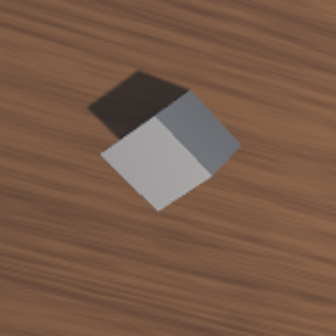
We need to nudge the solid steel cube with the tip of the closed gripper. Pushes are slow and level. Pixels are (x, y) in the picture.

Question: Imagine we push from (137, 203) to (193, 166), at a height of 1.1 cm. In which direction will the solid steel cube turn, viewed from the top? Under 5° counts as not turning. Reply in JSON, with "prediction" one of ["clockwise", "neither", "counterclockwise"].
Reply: {"prediction": "counterclockwise"}
